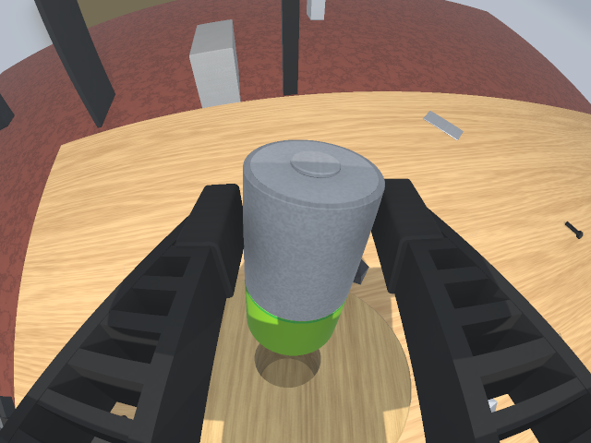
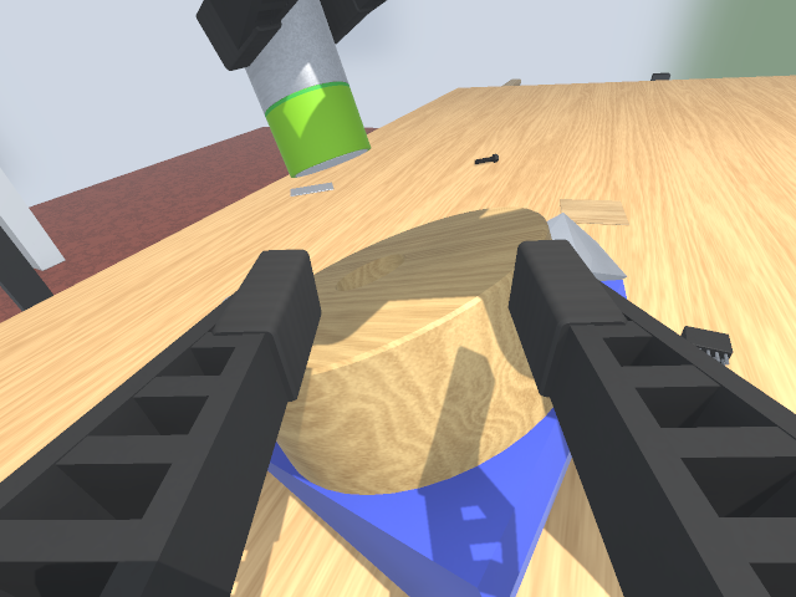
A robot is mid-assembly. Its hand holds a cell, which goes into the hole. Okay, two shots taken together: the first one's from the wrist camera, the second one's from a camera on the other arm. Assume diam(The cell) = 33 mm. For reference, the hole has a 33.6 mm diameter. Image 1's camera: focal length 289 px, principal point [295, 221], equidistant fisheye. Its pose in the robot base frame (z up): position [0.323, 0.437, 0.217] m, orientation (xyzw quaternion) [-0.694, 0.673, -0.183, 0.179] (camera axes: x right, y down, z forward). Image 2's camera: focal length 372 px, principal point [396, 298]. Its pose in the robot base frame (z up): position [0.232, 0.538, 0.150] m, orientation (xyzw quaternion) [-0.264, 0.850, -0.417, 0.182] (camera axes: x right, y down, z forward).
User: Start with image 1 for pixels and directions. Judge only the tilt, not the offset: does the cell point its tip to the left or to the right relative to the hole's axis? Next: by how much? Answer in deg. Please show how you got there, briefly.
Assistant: Tip at [291, 316]
50 mm back along its center line: [309, 205]
If it were straight, that would be at [294, 202]
The difference has a component of 15.4 px to the right
At about 3.99 px/mm, that's 15.4 / 3.99 = 3.9 mm
Its tail end leans asin(3.9 / 50) = 4° that way, so its tip points to the left
Answer: Left, 4°
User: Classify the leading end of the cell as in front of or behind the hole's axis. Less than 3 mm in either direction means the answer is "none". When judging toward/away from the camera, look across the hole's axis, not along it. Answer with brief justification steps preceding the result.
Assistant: Image 1: tip at [291, 316], hole at [287, 357]
Image 2: tip at [331, 163], hole at [370, 271]
Let g be the gap along the axis, d the offset away from image 1's camera, and s the offset to the right in image 1
s ≈ 1.4 mm
In image 1 it looks 15.4 mm out along the axis: 0.43 g + 0.9 d - 0.01 s = 15.4
In image 2 it looks 43.9 mm out along the axis: 0.97 g + 0.19 d + 0.16 s = 43.9
Solving: g = 46.0 mm, d = -4.8 mm
Answer: In front
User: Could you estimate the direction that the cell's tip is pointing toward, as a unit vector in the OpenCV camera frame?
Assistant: [-0.10, 0.78, 0.62]
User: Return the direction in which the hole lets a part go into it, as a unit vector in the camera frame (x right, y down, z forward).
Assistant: [-0.02, 0.79, 0.61]
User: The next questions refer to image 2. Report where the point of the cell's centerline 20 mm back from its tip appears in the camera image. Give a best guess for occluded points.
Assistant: [310, 109]
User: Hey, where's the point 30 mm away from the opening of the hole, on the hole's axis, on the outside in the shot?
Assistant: [339, 206]
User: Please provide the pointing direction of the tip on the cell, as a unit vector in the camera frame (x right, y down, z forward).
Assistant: [0.33, 0.90, 0.29]
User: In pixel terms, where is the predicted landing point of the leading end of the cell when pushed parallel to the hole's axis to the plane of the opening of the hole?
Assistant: [379, 268]
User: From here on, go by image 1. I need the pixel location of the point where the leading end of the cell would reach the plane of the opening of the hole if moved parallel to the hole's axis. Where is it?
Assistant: [290, 366]
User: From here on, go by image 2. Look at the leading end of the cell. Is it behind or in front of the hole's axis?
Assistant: In front
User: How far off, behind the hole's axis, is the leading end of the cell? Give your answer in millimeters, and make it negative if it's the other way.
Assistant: -2.8
